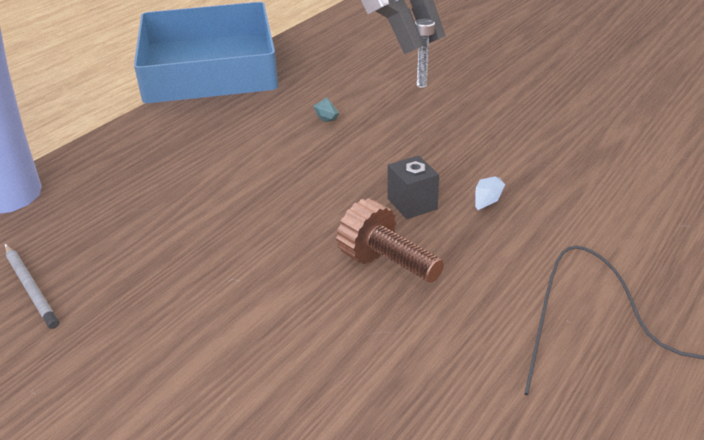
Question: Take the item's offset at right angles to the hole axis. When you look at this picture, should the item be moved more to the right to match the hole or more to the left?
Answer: left
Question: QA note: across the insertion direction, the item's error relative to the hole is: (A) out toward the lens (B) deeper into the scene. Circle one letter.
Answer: B
